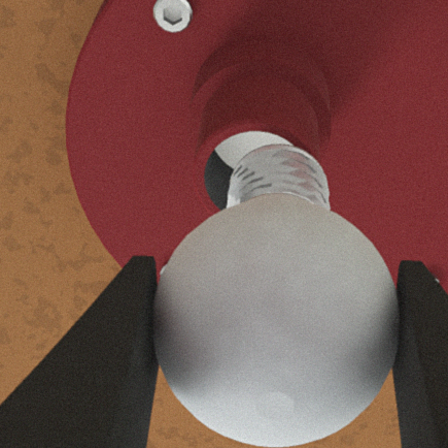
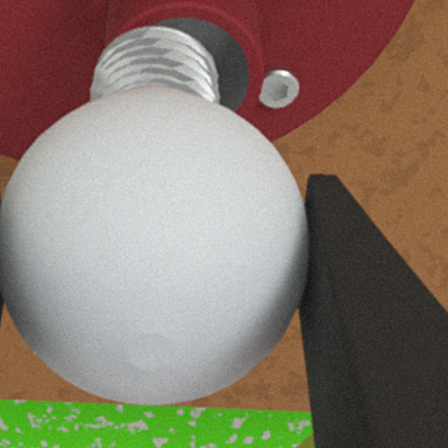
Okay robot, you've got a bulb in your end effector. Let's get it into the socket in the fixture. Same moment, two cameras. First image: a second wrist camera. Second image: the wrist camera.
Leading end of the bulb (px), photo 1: [278, 185]
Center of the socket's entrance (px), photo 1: [256, 179]
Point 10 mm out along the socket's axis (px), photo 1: [254, 216]
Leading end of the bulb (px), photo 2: [155, 79]
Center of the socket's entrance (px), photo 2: [183, 77]
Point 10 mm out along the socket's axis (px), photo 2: [184, 124]
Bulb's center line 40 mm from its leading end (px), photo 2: [151, 312]
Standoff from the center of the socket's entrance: 1.1 mm
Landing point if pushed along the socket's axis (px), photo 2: [155, 74]
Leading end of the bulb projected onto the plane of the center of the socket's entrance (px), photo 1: [278, 181]
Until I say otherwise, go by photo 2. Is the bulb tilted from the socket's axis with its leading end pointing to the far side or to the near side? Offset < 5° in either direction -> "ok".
ok
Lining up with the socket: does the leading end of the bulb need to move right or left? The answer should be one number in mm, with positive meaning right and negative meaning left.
3.1
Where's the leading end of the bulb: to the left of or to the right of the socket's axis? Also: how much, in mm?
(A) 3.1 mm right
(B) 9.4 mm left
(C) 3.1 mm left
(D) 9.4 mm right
C
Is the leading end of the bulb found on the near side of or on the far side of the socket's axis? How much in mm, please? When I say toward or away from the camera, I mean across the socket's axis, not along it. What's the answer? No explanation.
Near side, 0.4 mm
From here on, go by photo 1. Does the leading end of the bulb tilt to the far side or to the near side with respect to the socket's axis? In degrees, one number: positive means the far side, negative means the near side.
0
